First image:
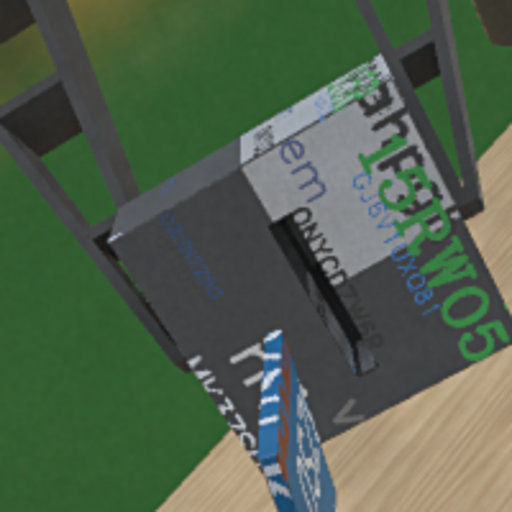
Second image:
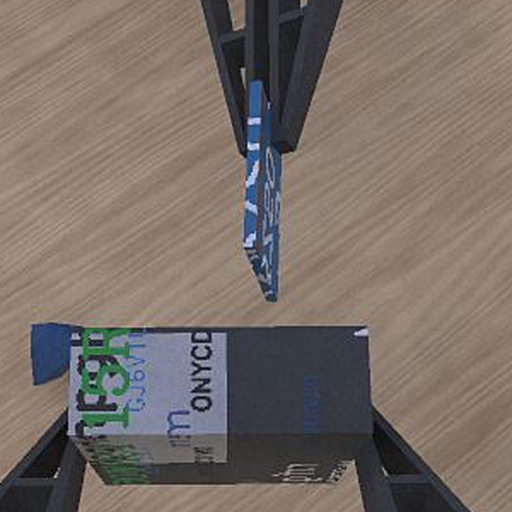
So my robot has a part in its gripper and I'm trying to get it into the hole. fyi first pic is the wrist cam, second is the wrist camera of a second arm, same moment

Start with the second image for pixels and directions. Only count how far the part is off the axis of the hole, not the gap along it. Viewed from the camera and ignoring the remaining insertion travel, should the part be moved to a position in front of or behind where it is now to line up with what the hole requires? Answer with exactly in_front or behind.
in_front
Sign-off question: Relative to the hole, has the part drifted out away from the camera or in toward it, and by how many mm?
Out away from the camera, 5.7 mm
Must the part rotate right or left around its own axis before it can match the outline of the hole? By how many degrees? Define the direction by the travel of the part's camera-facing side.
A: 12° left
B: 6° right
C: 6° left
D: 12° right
D
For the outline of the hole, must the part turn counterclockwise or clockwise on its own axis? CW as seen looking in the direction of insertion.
Counterclockwise
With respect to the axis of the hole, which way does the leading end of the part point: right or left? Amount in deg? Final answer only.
Left, 3°
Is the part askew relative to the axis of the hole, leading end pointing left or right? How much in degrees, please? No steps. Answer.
Left, 3°
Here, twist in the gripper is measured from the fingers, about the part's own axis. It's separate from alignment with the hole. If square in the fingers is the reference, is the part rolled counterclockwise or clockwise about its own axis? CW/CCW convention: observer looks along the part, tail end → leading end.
Counterclockwise
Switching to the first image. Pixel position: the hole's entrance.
[325, 298]
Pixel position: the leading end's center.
[302, 414]
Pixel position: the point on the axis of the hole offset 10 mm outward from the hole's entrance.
[329, 325]
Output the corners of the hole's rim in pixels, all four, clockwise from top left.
[266, 225], [290, 211], [379, 367], [357, 379]
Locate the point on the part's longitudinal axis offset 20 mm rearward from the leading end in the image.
[301, 493]
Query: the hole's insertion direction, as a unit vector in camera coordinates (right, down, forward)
[-0.06, -0.52, 0.85]
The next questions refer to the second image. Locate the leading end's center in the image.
[261, 276]
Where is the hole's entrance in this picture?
[220, 370]
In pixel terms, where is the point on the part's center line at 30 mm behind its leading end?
[266, 129]
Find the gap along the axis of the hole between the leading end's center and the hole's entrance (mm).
19.4 mm
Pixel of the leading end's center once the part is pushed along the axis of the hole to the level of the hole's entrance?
[263, 379]
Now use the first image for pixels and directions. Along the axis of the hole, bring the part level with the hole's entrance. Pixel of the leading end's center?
[297, 356]
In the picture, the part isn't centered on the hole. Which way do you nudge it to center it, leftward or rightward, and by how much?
Rightward, 4.8 mm
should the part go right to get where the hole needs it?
yes
